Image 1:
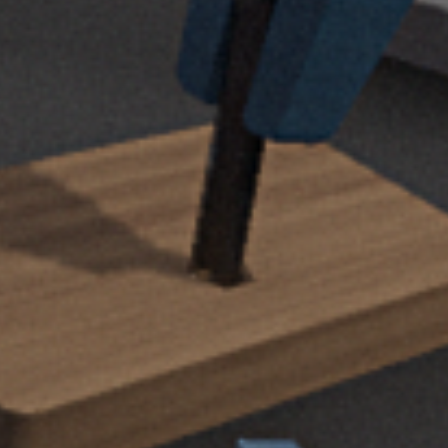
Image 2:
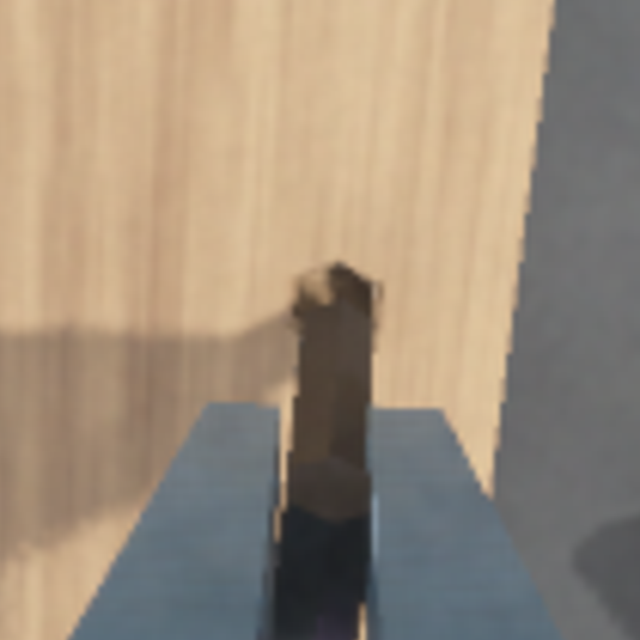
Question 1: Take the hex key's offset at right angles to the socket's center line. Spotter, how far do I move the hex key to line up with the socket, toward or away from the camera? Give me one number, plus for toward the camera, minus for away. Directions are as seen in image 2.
+1.5 mm

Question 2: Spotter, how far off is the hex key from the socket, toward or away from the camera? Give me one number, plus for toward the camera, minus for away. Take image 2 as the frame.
-1.5 mm

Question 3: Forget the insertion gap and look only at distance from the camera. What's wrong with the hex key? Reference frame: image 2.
Too far from the camera.
